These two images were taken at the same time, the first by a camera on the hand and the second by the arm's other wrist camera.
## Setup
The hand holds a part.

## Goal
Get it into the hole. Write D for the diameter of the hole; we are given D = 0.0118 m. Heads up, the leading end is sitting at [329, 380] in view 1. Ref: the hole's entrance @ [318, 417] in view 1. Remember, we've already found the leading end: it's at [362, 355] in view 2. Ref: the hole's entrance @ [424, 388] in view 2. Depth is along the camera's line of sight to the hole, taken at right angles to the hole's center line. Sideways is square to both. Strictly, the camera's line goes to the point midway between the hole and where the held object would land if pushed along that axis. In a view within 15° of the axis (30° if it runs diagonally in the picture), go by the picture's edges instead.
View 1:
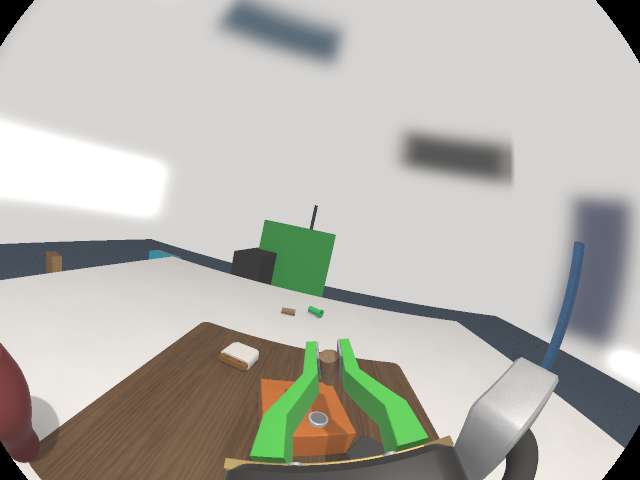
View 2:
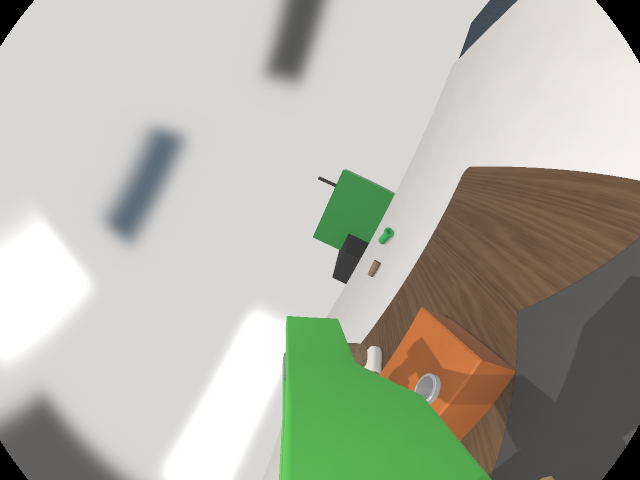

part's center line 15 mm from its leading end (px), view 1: [329, 366]
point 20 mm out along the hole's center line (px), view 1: [325, 399]
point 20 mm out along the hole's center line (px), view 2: [386, 378]
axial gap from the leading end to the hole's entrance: 31.7 mm
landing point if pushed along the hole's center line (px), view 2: [422, 375]
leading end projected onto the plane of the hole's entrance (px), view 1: [319, 411]
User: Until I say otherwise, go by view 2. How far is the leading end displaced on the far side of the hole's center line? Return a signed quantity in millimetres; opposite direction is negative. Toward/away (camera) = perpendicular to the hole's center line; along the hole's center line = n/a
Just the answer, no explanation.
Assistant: 5.3
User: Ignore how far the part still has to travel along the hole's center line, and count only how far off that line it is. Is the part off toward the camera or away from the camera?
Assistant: away from the camera
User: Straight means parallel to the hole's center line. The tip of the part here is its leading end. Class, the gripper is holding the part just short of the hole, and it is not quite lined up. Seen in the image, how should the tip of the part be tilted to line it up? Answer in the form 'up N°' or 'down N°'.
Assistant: down 22°
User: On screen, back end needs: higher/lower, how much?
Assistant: Higher, 22°
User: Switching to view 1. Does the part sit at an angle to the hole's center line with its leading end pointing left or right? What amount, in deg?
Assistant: right, 12 deg
